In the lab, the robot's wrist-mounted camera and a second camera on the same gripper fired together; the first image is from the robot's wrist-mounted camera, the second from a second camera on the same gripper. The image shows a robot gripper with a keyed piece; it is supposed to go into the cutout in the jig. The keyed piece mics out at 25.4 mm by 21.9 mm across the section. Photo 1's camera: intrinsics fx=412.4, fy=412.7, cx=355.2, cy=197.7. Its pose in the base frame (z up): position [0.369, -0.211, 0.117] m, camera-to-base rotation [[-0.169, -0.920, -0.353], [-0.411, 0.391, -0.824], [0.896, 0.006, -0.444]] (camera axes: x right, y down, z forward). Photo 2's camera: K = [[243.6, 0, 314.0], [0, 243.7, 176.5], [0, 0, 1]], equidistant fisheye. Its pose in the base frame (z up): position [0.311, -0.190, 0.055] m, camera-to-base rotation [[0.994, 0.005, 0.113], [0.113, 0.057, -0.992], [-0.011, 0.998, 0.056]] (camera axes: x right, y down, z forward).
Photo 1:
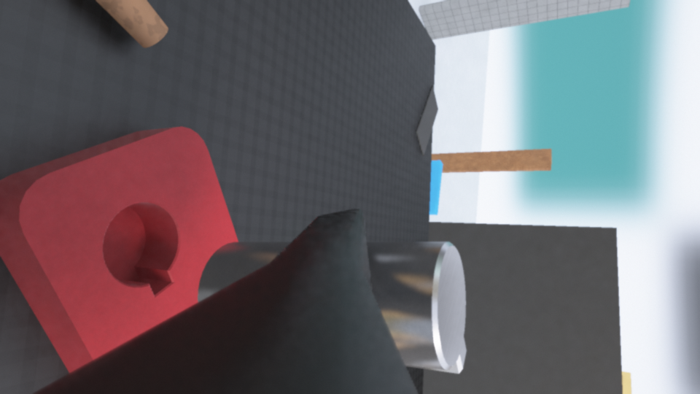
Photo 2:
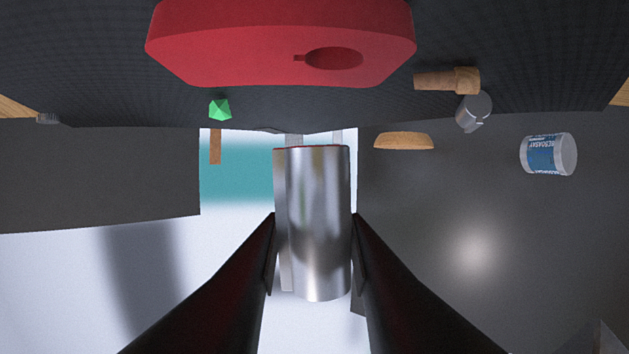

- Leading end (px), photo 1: (232, 289)
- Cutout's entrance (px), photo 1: (145, 243)
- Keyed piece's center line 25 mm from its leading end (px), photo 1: (325, 295)
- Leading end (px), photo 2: (316, 146)
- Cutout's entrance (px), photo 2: (334, 60)
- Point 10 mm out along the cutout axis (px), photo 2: (334, 84)
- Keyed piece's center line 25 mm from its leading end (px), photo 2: (319, 220)
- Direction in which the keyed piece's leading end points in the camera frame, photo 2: [-0.04, -1.00, -0.08]
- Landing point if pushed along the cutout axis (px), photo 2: (317, 53)
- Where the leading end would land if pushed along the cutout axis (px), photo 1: (137, 276)
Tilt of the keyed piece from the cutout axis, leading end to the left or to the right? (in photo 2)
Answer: Left
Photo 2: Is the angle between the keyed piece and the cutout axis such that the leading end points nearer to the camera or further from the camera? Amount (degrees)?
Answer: 1.4° nearer
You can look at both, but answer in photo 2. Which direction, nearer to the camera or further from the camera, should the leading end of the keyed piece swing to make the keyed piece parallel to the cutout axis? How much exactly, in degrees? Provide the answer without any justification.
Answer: 1.4° further
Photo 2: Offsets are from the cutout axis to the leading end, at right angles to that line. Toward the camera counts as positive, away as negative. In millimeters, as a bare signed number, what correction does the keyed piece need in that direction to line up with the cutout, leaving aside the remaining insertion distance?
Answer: -6
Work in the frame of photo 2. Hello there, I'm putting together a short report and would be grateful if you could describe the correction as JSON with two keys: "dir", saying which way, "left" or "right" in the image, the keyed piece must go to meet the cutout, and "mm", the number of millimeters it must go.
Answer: {"dir": "right", "mm": 6}
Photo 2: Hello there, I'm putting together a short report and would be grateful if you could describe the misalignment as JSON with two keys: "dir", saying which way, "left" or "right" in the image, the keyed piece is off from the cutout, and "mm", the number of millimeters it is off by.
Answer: {"dir": "left", "mm": 6}
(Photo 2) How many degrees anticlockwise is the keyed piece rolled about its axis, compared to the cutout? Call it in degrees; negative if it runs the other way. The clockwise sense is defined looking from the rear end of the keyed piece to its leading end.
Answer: 4.5
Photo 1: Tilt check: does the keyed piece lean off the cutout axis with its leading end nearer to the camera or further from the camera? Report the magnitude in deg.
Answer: 0.9° further
